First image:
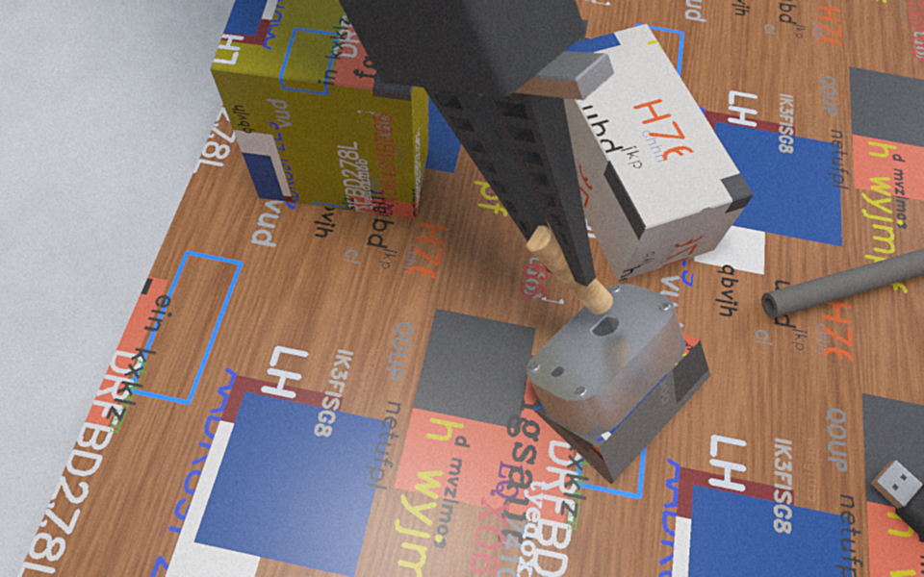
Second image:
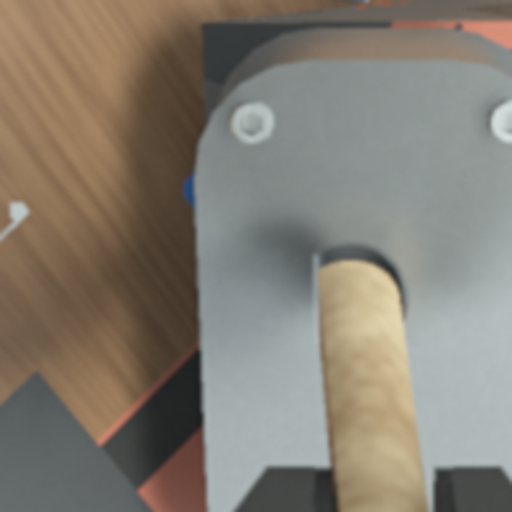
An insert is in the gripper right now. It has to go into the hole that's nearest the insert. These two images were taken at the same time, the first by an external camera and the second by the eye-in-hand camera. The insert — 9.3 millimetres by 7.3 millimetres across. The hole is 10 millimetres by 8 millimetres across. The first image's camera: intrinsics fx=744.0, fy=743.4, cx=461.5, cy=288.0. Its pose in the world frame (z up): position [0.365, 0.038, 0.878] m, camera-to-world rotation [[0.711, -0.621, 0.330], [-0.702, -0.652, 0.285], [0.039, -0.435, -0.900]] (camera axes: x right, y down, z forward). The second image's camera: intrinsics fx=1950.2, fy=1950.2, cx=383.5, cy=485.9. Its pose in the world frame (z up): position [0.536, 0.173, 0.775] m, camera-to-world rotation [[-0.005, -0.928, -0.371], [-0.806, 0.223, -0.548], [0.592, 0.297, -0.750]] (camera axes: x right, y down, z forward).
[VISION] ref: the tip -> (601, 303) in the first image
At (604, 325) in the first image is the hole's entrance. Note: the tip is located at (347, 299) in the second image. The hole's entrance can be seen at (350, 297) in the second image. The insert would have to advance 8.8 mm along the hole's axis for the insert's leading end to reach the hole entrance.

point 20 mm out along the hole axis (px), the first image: (588, 285)
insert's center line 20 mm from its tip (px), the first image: (576, 277)
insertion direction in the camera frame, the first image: [0.38, 0.74, 0.56]
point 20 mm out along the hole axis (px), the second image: (347, 363)
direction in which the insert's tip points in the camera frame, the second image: [-0.08, -0.67, 0.74]
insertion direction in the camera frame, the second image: [0.00, -0.37, 0.93]
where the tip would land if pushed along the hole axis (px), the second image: (348, 272)
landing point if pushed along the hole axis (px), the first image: (608, 321)
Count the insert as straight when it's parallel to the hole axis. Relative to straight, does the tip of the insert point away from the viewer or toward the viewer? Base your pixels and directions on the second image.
toward
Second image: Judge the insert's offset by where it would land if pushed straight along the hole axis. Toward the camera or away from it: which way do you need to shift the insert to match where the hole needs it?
Away
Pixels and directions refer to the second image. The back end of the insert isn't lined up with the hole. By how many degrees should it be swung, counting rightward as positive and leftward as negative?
-6°
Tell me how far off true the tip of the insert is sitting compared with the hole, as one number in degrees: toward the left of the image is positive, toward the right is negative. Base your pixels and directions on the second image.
6°
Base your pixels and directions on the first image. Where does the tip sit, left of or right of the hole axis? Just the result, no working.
right
